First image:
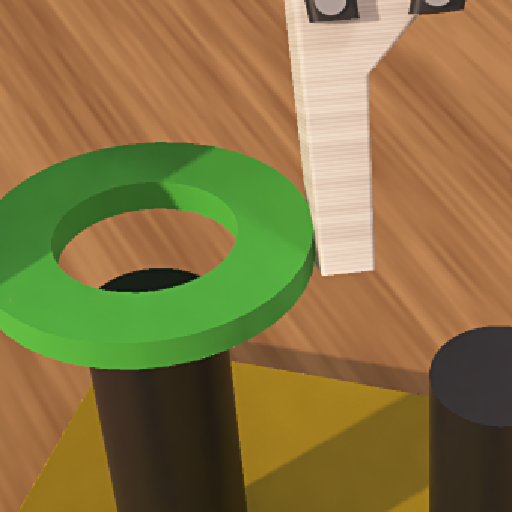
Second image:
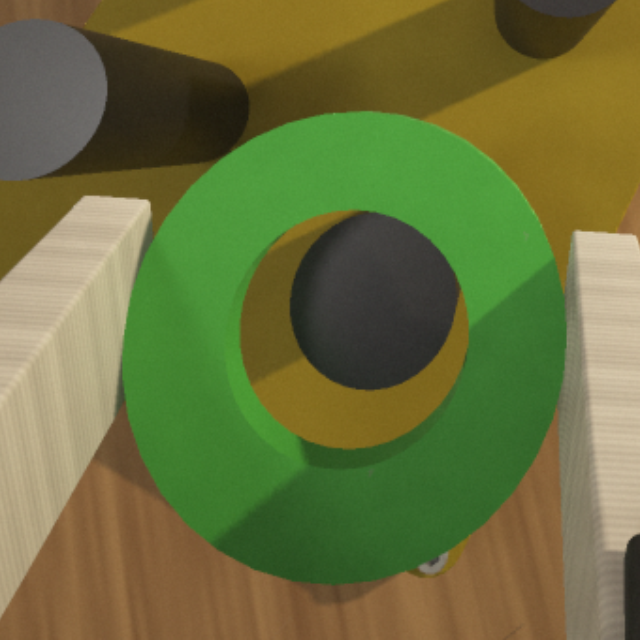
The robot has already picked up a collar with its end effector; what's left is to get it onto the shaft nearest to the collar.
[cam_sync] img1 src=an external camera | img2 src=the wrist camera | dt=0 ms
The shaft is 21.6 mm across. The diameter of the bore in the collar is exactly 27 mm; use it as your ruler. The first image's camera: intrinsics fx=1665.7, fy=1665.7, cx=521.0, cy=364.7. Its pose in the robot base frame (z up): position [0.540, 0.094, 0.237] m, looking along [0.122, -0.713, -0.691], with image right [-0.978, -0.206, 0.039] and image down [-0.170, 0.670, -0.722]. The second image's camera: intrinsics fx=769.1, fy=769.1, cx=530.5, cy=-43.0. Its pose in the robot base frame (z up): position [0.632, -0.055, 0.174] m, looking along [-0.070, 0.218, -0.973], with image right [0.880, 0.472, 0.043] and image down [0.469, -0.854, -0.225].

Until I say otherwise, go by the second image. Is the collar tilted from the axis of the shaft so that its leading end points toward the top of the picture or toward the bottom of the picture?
Up
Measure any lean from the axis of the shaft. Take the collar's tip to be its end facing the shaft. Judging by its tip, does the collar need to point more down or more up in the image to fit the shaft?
down
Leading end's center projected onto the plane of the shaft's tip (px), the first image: (156, 309)
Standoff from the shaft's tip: 9 mm
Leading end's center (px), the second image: (355, 323)
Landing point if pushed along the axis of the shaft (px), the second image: (368, 305)
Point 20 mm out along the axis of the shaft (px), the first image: (137, 210)
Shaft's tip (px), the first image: (153, 313)
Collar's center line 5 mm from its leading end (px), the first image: (145, 235)
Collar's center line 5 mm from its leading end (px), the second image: (347, 336)
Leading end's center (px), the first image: (149, 262)
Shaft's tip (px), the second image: (373, 299)
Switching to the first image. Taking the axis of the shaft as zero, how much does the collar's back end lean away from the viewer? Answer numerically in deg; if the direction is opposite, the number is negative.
3
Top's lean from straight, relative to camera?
3° away from the camera.
